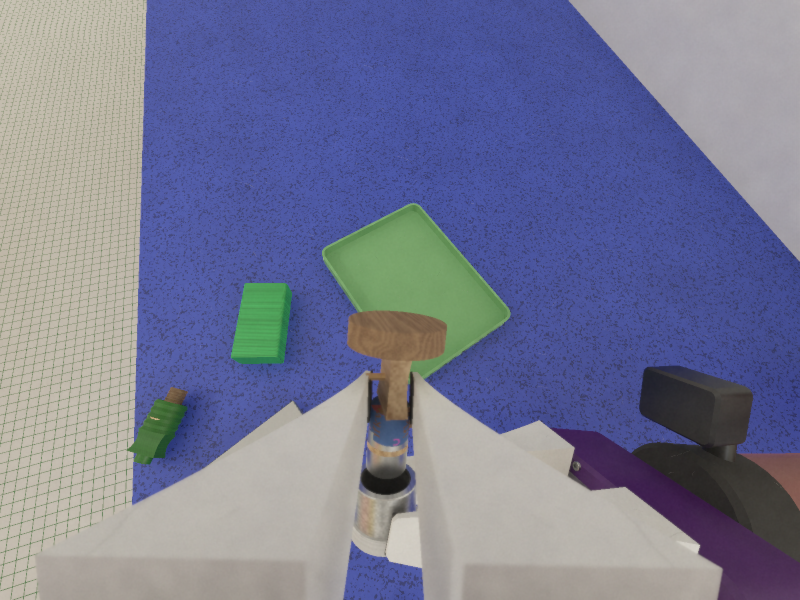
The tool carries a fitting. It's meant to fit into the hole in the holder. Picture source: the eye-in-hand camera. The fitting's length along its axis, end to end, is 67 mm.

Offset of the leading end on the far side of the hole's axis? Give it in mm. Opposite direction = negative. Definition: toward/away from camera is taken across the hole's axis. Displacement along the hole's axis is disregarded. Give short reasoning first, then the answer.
Leading end at (385, 465), hole at (385, 477)
Gap along the axis ≈ 2.0 mm
Pushed straight in, it lands at (385, 470)
Its miss has a component of 6.9 px farther from the camera
Scale that way ≈ 1.47 px/mm
Offset = 6.9 / 1.47 = 4.7 mm
So: 4.7
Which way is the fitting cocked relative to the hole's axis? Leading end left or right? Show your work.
Leading end at (385, 465)
50 mm back along its center line: (394, 359)
If it were straight, that would be at (389, 357)
The difference has a component of 5.4 px right
At about 2.34 px/mm, that's 5.4 / 2.34 = 2.3 mm
Its back end leans asin(2.3 / 50) = 3° that way, so its leading end points left
So: Left
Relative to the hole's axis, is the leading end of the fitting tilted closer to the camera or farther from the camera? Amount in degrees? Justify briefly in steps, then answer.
If it were straight, the fitting would be seen about 56° from end-on
It's seen about 54° from end-on
Its back end leans 56 - 54 = 2° closer to the camera, so its leading end points farther from the camera
So: Farther, 2°
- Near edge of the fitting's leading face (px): (385, 479)
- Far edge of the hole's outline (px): (386, 462)
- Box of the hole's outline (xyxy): [362, 462, 409, 493]
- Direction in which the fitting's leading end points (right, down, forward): [-0.08, 0.98, 0.15]
